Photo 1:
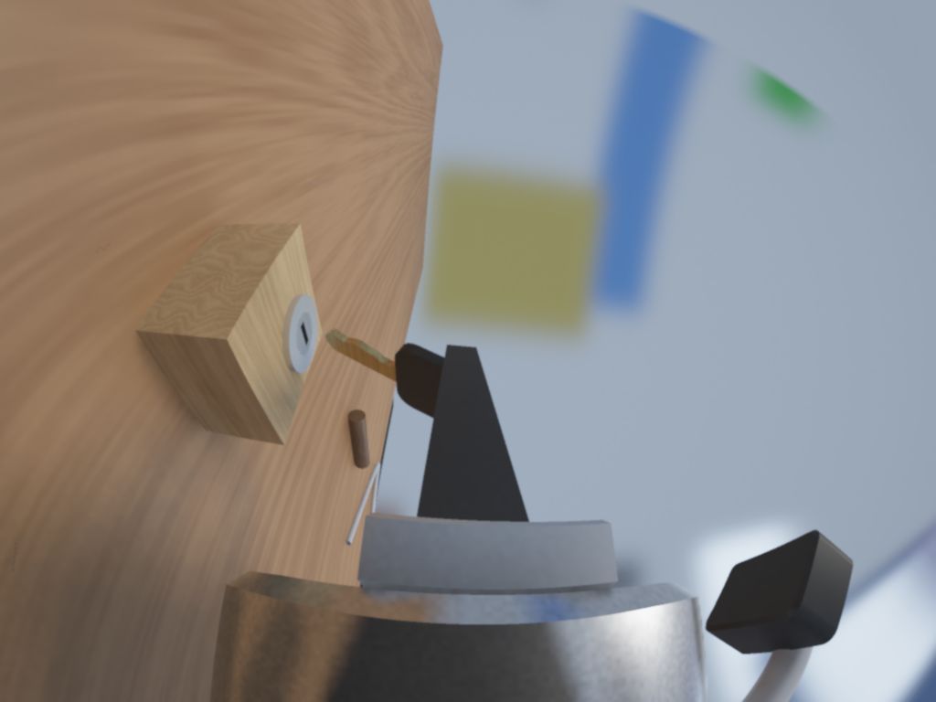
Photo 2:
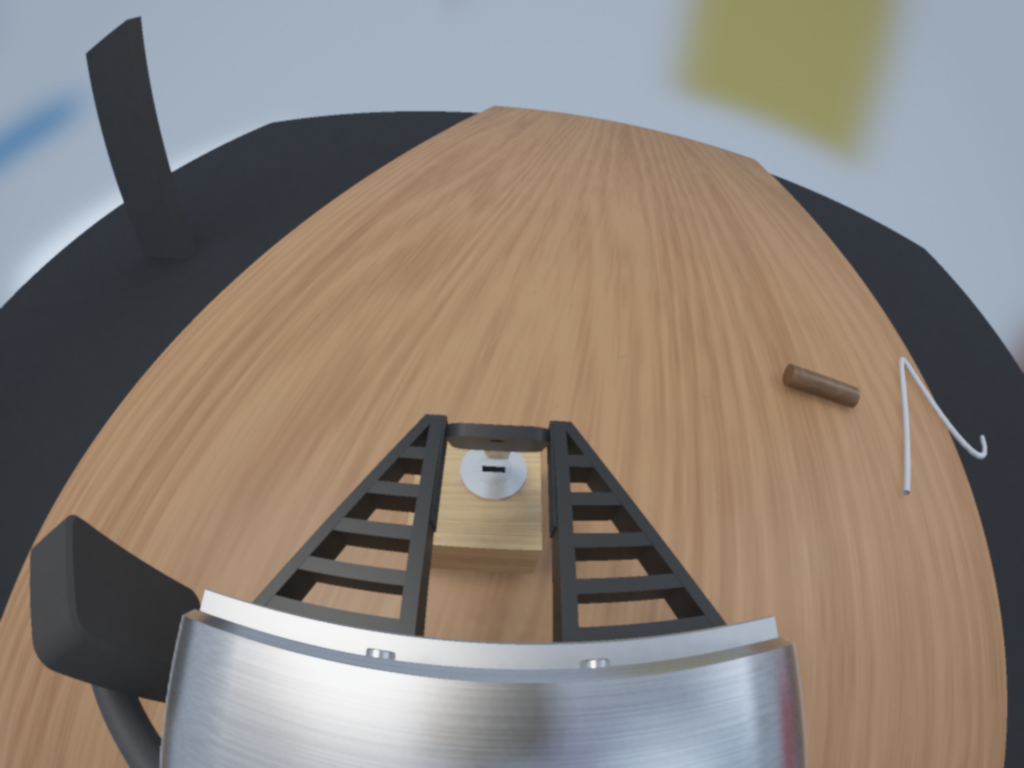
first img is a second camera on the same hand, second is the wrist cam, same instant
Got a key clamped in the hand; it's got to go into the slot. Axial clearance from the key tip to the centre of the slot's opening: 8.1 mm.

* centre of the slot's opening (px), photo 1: [304, 333]
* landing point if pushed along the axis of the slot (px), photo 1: [306, 333]
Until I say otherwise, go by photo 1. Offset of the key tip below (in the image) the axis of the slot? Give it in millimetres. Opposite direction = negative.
0
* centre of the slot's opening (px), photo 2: [493, 469]
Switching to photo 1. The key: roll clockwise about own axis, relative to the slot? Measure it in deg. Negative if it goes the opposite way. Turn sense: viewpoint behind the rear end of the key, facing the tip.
0.0
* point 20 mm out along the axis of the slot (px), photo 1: [360, 338]
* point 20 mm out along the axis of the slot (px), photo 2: [494, 441]
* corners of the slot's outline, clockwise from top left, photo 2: [482, 465], [505, 466], [505, 472], [481, 471]
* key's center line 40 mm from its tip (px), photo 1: [428, 386]
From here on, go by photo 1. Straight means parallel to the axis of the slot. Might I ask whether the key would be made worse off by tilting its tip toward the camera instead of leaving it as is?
No
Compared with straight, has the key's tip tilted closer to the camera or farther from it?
Farther from the camera.
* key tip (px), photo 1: [327, 335]
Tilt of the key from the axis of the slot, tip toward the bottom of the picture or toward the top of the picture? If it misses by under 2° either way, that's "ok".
up
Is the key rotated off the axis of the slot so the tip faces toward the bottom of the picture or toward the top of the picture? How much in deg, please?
up, 18.4°
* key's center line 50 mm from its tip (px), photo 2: [497, 435]
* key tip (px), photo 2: [496, 456]
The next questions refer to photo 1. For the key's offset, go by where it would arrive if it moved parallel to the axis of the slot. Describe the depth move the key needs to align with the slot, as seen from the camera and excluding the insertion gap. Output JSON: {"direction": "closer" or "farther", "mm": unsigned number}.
{"direction": "closer", "mm": 2}
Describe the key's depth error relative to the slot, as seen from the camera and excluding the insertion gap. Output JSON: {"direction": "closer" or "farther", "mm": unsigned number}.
{"direction": "farther", "mm": 2}
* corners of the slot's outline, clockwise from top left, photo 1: [303, 320], [308, 340], [306, 346], [300, 326]
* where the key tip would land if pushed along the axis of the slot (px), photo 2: [496, 466]
